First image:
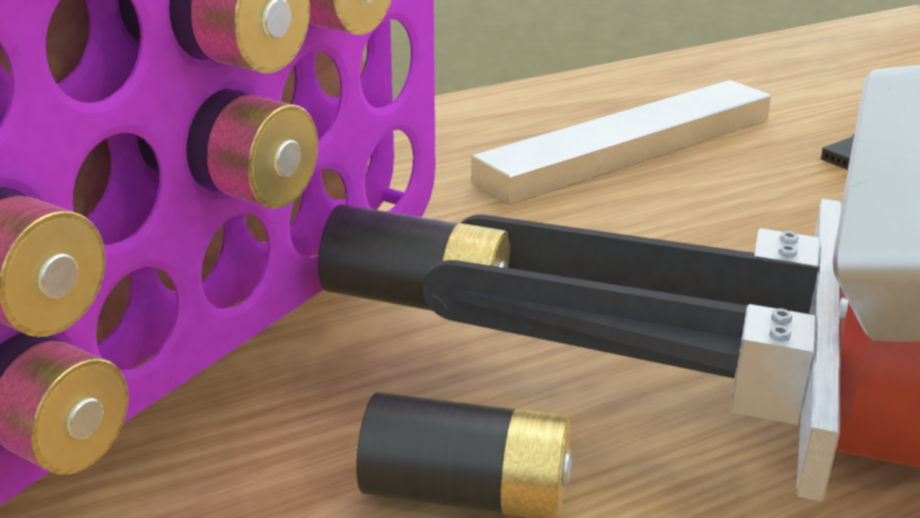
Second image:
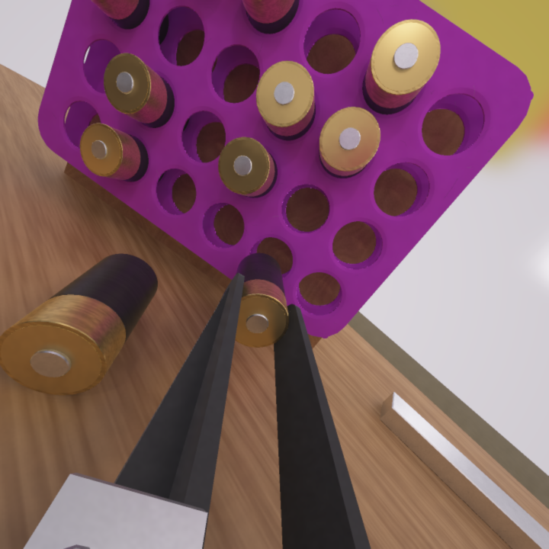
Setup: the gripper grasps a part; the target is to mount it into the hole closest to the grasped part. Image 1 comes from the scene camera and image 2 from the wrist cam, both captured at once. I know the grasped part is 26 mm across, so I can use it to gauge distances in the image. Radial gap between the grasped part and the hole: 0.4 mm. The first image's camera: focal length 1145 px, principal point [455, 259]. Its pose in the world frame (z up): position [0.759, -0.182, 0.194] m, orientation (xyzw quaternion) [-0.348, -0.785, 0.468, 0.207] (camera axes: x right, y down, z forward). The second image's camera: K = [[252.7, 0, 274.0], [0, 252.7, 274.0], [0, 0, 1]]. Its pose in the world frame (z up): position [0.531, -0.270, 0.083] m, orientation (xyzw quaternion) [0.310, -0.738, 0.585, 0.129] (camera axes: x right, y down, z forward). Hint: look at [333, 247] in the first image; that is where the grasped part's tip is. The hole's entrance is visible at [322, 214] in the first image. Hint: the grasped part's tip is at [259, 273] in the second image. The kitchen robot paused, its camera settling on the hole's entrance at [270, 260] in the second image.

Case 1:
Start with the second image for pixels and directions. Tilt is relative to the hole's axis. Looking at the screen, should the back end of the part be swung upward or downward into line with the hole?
upward
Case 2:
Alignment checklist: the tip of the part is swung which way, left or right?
left
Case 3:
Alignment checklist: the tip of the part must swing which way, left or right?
right
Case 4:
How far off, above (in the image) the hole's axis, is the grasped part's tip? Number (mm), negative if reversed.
-7.6
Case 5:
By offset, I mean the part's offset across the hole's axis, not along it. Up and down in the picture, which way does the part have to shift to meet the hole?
Up
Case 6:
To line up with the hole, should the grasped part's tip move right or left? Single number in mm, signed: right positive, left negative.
+5.9
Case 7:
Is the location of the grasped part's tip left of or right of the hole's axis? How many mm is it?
Left, 5.9 mm
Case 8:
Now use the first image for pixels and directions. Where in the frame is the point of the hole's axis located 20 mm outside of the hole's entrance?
[377, 231]
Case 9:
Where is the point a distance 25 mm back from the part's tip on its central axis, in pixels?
[415, 261]
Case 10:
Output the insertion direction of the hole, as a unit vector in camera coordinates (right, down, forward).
[-0.84, -0.26, 0.48]
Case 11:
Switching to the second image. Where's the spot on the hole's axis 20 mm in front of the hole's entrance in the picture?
[262, 266]
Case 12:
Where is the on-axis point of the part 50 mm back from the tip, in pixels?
[257, 322]
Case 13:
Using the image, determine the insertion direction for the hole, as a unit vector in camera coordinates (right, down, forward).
[0.18, -0.22, 0.96]
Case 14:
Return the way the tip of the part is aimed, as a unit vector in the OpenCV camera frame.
[-0.04, -0.40, 0.92]
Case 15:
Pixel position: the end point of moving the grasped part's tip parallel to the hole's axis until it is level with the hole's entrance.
[260, 272]
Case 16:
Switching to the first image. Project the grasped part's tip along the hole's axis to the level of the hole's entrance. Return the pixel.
[322, 244]
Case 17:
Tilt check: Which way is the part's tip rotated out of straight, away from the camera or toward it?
The tip is rotated 15° toward the camera.
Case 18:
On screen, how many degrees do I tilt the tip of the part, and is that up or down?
7°, up
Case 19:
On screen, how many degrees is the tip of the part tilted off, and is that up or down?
7°, down
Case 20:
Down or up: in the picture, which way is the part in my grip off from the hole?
down
